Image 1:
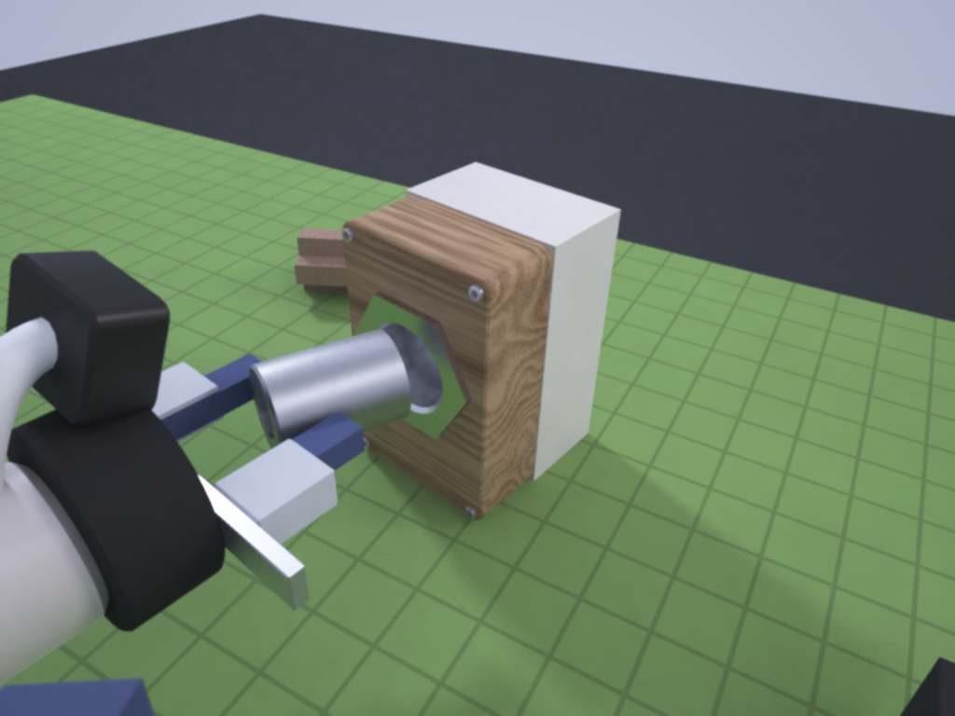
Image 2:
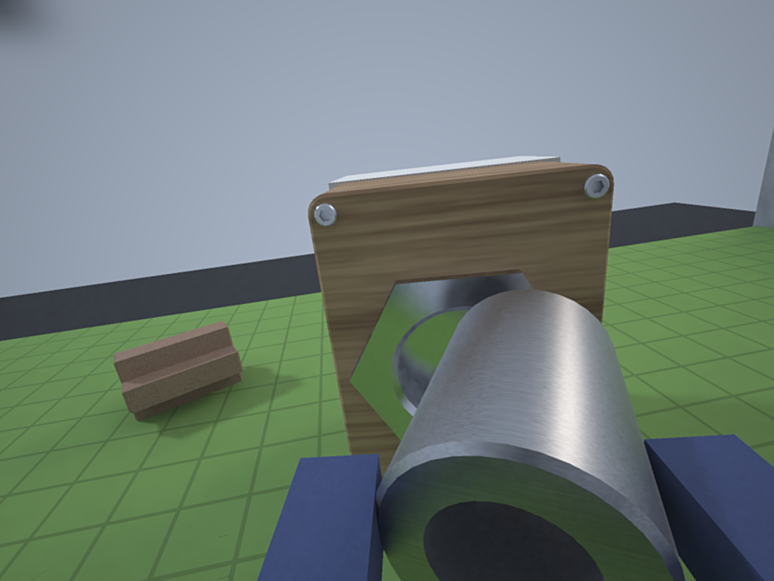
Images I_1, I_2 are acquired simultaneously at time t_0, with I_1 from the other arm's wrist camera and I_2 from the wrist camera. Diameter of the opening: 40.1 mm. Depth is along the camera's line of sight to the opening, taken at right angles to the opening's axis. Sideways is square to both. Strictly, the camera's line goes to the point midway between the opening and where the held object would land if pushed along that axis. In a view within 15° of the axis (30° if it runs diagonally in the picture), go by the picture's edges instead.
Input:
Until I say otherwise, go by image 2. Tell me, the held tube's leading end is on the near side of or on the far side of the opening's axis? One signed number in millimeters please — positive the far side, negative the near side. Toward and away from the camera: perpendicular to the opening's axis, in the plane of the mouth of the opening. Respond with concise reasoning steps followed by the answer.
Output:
Image 2: leading end at [527, 361], opening at [463, 373]
Image 1: leading end at [390, 374], opening at [405, 368]
Let g be the gap along the axis, d the offset away from image 2's camera, and s the offset to the right in image 2
s ≈ 16.8 mm
In image 2 it looks 0.7 mm out along the axis: 0.54 g + 0.83 d - 0.11 s = 0.7
In image 1 it looks 6.1 mm out along the axis: 0.83 g + 0.26 d - 0.49 s = 6.1
Solving: g = 20.5 mm, d = -10.3 mm
Answer: -10.3
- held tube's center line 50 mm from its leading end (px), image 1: [265, 412]
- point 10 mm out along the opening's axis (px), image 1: [388, 379]
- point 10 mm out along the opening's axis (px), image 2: [468, 392]
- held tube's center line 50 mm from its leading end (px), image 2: [507, 566]
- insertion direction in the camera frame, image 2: [0.04, -0.34, 0.94]
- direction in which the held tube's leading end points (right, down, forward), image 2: [0.37, -0.35, 0.86]
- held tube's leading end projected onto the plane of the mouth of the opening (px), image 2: [506, 325]
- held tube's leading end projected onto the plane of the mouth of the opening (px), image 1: [426, 352]
